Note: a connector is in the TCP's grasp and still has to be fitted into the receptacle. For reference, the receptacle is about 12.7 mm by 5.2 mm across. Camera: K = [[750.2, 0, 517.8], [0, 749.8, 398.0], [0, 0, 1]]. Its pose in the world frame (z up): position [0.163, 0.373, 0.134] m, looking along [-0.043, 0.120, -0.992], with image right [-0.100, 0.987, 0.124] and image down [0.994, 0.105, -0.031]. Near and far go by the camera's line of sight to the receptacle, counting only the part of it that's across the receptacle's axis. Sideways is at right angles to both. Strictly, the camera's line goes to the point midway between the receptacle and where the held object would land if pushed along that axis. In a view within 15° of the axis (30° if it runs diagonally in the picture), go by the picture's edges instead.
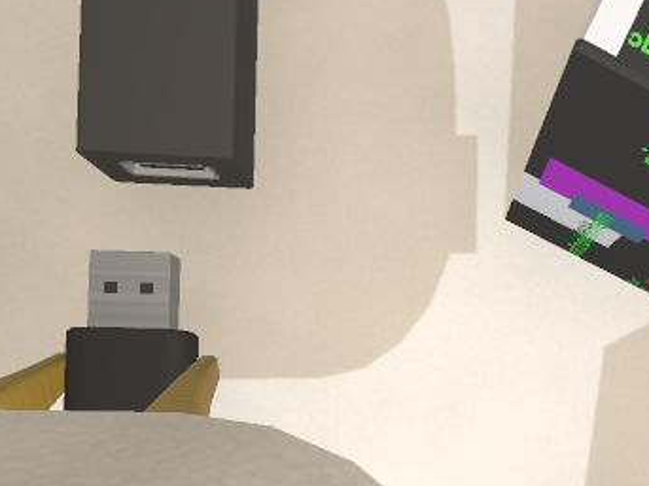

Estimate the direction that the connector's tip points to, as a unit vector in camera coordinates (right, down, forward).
[0.01, -1.00, 0.03]

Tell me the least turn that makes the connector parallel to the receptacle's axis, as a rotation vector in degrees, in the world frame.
[0, 0, 0]

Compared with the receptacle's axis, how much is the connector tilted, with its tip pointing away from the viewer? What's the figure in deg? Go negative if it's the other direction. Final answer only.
0

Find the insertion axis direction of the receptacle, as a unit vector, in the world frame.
[-1.00, -0.09, 0.00]

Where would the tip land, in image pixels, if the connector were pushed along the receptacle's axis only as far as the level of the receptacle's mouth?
(138, 164)

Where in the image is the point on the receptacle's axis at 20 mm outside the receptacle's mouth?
(167, 295)

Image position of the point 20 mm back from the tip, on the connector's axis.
(132, 382)

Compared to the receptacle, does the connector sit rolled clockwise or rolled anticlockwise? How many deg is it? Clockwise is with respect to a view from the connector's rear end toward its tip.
anticlockwise, 2°

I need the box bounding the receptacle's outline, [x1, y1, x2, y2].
[122, 162, 216, 178]

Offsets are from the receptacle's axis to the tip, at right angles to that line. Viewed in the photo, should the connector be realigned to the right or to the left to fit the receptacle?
Right

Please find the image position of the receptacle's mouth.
(170, 170)

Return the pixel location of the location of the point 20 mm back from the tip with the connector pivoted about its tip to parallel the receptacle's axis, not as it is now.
(132, 382)

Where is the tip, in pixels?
(136, 254)

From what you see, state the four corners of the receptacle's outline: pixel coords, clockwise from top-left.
(122, 162), (207, 167), (216, 178), (135, 173)
